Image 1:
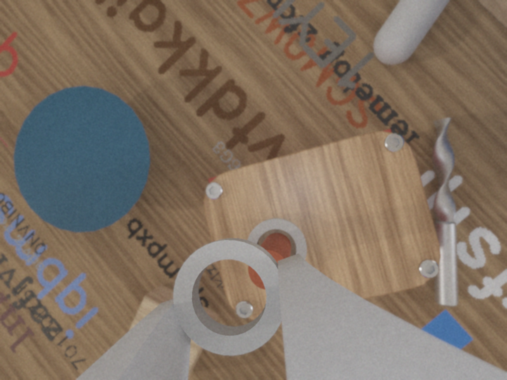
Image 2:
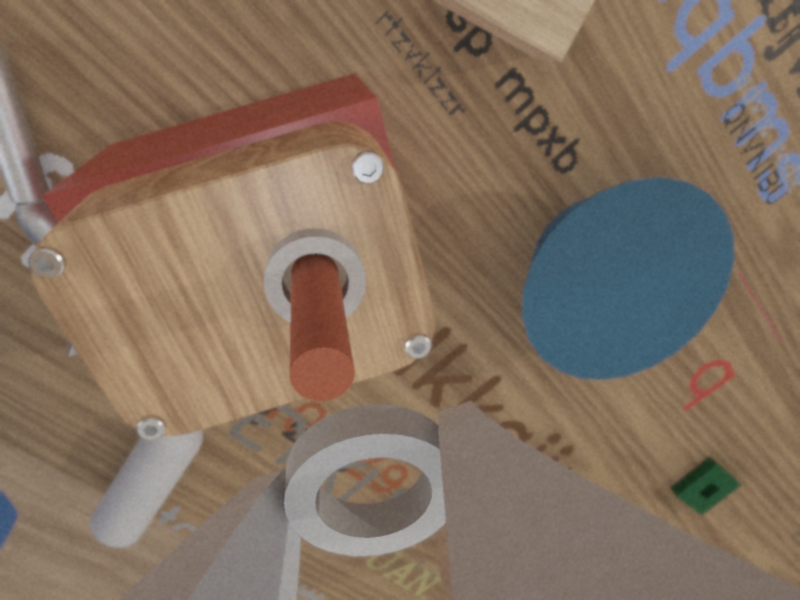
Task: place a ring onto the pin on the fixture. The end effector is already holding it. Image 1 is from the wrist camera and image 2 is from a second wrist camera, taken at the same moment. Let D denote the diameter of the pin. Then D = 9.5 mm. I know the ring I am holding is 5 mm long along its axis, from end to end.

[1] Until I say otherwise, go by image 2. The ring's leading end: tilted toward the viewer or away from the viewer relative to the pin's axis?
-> Toward
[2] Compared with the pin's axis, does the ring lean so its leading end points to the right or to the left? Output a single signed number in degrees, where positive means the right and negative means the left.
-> +2
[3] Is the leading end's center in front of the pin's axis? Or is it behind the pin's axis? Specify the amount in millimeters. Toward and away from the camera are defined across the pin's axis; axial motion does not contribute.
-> 0.5 mm behind
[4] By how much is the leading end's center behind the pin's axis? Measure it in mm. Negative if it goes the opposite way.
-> +0.5
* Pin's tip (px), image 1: [267, 270]
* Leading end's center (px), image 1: [232, 290]
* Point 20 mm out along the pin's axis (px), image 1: [258, 294]
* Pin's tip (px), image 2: [322, 375]
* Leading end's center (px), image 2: [370, 466]
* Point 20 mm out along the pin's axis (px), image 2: [330, 475]
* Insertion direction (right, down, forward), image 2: [-0.17, -0.46, 0.87]
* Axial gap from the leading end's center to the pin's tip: 19.1 mm
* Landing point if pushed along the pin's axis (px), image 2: [355, 373]
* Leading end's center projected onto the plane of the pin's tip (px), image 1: [247, 268]
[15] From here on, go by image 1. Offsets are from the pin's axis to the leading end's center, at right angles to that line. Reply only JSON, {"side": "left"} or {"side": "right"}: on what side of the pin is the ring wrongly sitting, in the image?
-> {"side": "left"}
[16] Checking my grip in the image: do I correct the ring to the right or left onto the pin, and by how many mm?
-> Right, 4.8 mm
